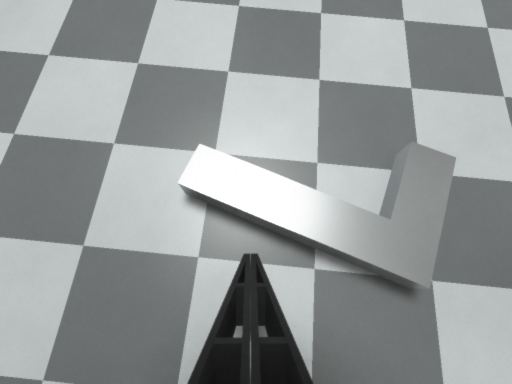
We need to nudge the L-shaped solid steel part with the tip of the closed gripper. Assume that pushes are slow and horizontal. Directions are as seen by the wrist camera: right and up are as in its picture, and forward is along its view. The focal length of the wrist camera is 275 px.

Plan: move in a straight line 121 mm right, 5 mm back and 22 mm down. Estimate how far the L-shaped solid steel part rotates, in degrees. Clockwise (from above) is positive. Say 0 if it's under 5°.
0

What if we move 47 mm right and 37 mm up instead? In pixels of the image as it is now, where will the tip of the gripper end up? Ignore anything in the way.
[347, 190]

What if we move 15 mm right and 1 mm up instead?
[282, 266]

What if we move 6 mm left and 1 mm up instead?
[237, 265]
